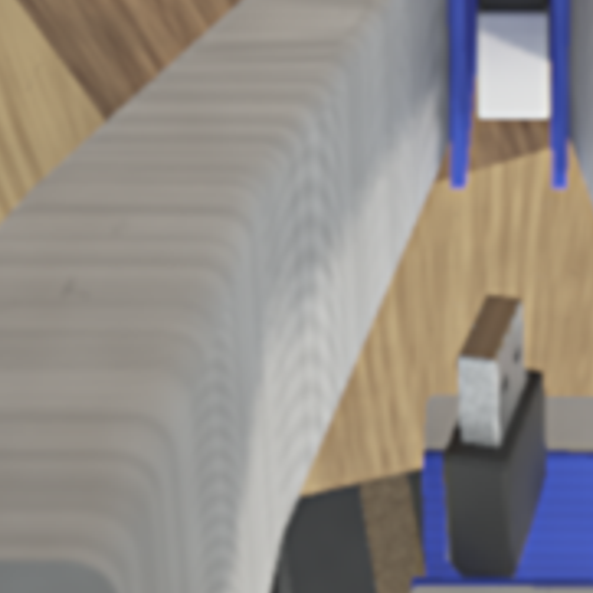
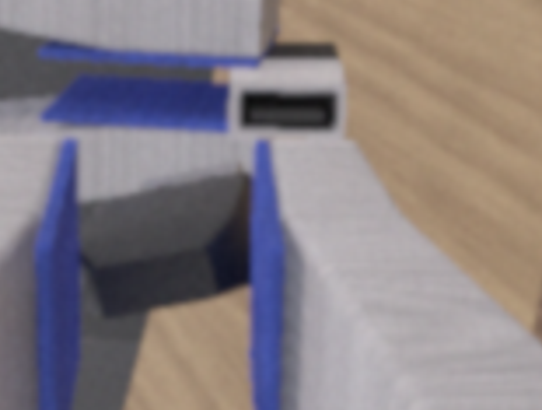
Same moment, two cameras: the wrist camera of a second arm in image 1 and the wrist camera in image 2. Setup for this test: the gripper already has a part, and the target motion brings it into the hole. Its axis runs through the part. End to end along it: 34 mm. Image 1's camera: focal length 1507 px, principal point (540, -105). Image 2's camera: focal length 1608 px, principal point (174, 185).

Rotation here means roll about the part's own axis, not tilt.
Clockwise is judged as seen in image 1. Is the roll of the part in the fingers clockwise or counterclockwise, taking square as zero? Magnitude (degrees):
Clockwise, 14 degrees

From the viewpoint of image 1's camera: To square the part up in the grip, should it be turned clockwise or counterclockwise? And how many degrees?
Counterclockwise, 14 degrees

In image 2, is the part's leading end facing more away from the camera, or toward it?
Away
